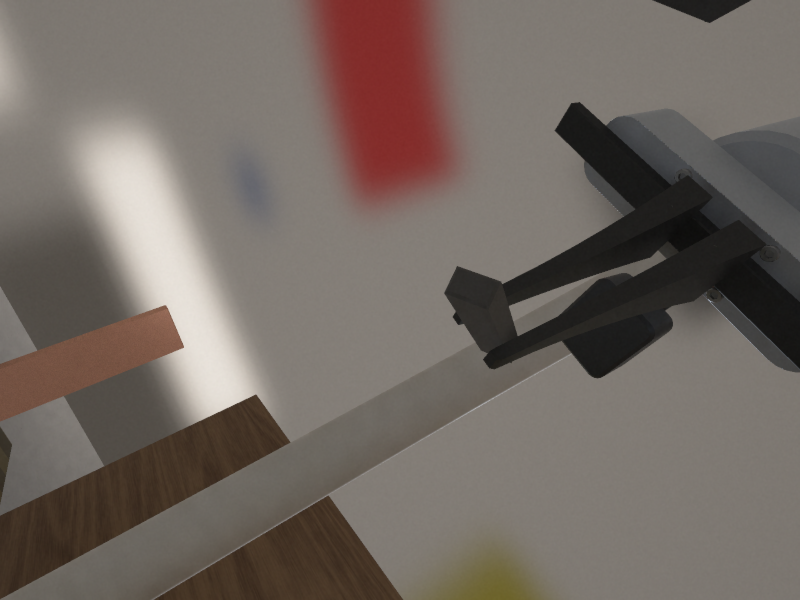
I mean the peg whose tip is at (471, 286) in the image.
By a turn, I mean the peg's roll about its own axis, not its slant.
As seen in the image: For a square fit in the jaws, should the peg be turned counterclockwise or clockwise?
Clockwise
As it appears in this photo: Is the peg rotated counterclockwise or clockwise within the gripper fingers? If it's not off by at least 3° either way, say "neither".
Counterclockwise
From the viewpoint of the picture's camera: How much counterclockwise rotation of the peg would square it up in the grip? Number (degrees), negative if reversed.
-31.0
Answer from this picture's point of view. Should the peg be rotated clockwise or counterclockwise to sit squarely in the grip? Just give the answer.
Clockwise
